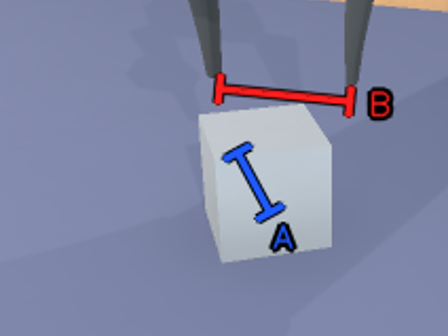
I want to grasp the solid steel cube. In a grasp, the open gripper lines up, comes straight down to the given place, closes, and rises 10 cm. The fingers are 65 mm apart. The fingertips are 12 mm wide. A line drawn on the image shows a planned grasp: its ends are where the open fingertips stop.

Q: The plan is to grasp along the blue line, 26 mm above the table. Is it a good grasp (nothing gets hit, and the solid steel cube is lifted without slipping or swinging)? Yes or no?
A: Yes
